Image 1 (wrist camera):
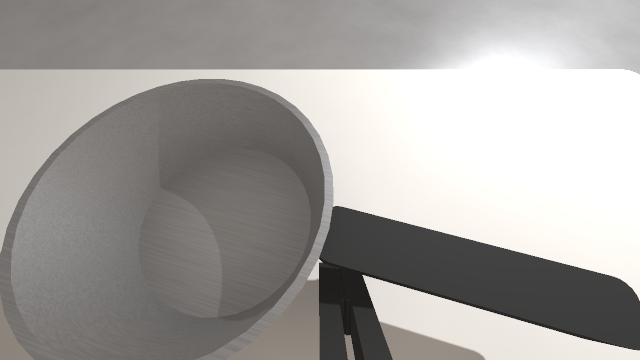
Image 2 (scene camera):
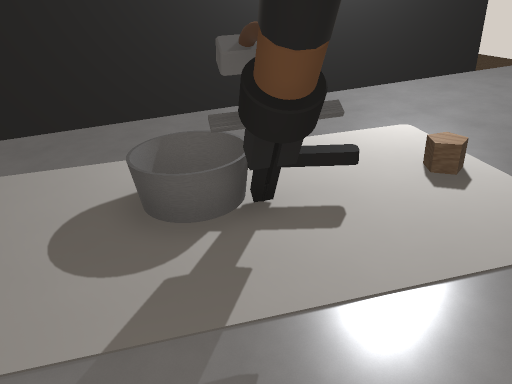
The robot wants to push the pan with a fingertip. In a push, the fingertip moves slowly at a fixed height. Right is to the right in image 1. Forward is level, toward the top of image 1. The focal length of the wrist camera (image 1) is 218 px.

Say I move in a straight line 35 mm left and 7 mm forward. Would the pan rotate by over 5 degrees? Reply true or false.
true

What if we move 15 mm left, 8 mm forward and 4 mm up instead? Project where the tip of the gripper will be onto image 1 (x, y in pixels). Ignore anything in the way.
[310, 257]
